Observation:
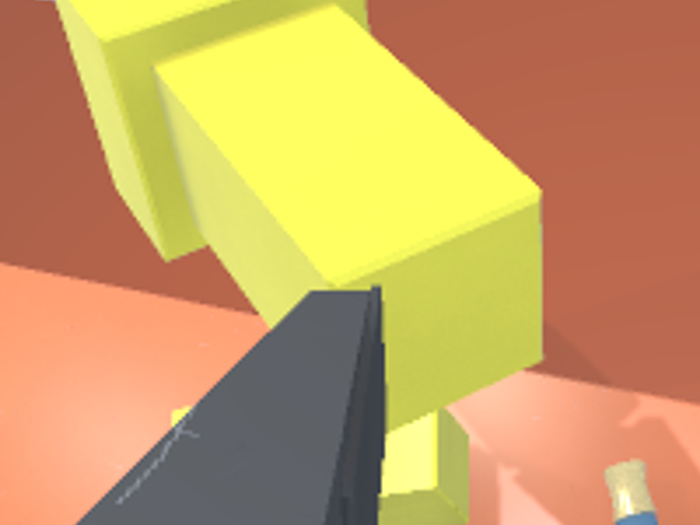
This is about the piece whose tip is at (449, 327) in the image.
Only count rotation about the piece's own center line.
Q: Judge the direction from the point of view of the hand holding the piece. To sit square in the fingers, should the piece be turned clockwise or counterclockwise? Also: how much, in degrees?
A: Clockwise, 19°
